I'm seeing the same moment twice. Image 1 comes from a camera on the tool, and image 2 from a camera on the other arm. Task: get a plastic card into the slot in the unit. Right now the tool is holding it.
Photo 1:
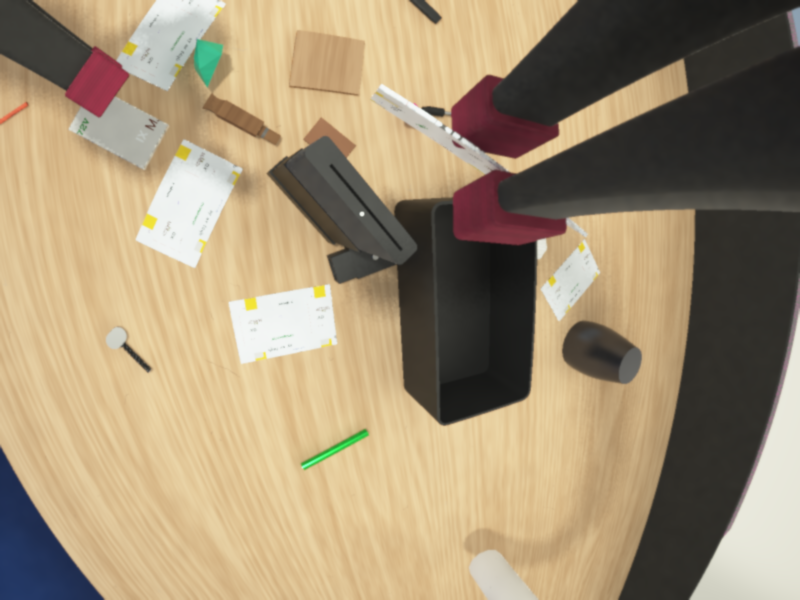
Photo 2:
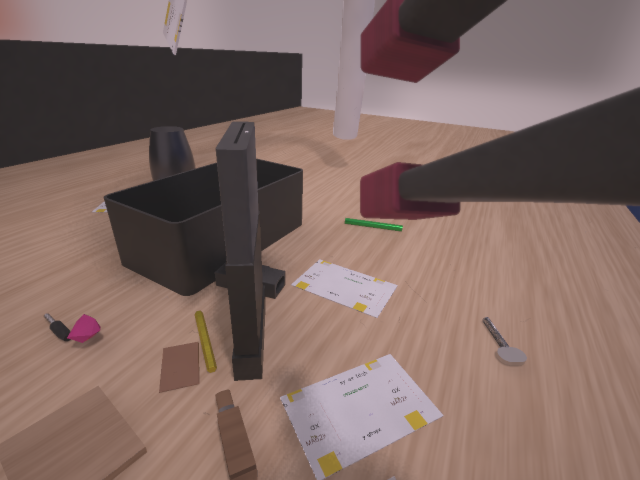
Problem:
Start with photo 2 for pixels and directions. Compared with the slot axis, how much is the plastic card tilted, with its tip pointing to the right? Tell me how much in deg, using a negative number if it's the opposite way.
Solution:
-20

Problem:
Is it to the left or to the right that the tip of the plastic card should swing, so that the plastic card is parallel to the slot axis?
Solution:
right

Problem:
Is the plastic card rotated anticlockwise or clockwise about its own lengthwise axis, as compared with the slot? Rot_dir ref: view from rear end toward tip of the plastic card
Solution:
anticlockwise

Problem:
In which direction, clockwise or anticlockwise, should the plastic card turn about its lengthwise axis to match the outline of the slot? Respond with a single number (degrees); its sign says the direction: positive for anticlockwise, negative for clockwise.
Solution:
-20

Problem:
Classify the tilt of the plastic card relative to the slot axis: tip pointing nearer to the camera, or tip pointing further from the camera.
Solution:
further

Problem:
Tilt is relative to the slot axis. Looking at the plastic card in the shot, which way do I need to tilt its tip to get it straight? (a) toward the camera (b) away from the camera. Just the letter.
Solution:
a

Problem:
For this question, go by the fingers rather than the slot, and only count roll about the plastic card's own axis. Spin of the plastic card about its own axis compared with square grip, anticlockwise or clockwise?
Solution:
clockwise

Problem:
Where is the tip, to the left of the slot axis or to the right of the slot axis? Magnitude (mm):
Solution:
left, 30.1 mm

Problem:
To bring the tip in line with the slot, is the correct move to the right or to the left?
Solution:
right

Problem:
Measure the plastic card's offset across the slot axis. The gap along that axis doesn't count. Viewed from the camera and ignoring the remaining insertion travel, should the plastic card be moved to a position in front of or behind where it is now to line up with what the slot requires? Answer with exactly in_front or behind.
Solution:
behind

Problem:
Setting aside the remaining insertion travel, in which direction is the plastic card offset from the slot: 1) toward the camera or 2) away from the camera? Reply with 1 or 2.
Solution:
1
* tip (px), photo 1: (429, 136)
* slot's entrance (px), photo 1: (367, 208)
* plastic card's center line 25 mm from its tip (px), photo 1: (440, 140)
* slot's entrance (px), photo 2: (240, 132)
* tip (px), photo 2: (168, 42)
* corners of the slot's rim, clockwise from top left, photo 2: (242, 123), (245, 123), (237, 143), (233, 143)
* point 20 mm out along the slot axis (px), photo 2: (237, 93)
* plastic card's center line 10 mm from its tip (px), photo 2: (173, 18)
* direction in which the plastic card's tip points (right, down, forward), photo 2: [-0.40, 0.81, 0.43]
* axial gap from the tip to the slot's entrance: 42.0 mm
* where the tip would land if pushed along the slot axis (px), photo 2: (181, 137)
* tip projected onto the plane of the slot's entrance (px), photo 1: (389, 146)
